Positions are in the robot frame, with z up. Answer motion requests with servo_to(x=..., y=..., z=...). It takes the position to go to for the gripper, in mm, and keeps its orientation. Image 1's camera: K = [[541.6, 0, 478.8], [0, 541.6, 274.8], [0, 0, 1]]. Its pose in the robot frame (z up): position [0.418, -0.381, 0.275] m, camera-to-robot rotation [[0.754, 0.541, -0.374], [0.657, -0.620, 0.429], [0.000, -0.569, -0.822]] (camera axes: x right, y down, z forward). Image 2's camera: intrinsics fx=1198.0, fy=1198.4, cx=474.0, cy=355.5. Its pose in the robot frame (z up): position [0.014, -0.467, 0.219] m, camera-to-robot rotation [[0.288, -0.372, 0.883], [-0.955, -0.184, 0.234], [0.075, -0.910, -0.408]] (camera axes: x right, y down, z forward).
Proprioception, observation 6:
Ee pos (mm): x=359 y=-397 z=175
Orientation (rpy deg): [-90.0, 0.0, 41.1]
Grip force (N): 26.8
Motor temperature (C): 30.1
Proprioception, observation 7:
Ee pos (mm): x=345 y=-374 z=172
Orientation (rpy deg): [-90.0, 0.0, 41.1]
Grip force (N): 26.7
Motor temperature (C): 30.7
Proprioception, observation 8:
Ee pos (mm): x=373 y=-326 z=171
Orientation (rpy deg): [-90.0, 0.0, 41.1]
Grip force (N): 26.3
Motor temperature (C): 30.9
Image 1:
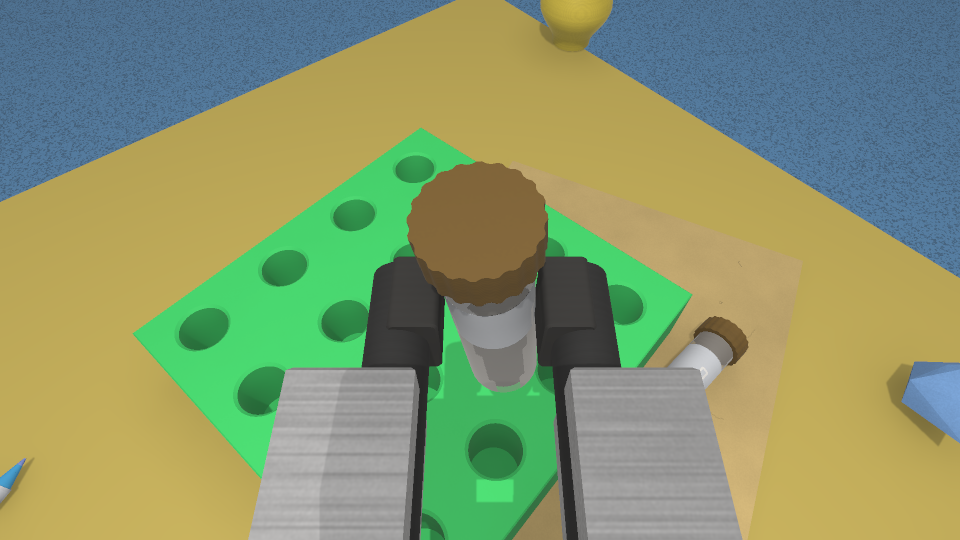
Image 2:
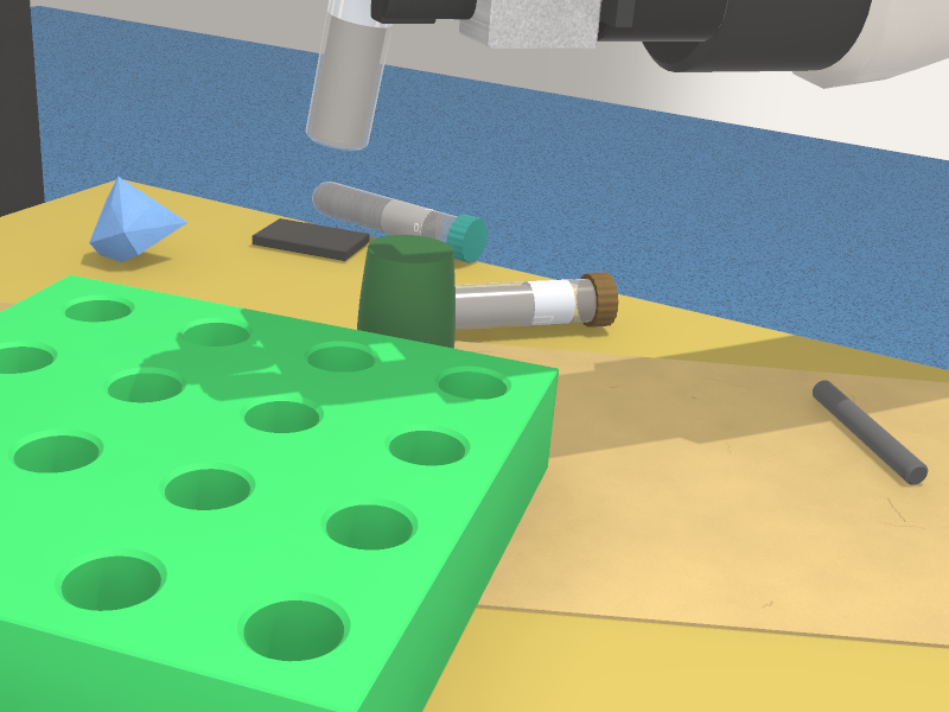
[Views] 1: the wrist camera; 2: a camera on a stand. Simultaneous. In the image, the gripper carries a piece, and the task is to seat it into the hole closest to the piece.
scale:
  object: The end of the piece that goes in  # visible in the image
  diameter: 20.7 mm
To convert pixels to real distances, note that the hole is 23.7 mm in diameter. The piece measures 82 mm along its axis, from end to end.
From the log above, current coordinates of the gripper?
x=373 y=-326 z=171
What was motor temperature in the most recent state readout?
30.9 C
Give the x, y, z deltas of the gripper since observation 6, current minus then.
x=14 y=71 z=-4
